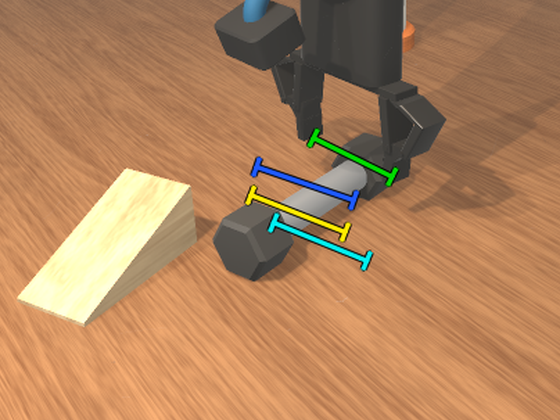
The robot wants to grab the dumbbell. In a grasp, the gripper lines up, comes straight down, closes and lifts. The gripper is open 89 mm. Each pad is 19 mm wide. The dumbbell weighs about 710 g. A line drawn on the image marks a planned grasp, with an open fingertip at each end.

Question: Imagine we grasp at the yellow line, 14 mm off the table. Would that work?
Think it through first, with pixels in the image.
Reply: Open fingertips: [250, 195] and [345, 232]
Way in: clear.
The fingers overlap it by 19 mm from their tips.
Width at the pads: 24 mm
Once gripped, the pads press on it head-on.
Weight: about 710 g
Center of mass: [314, 200], 12 mm horizontally from the middle of where it's gripped
The pads can hold that.
Answer: Yes.
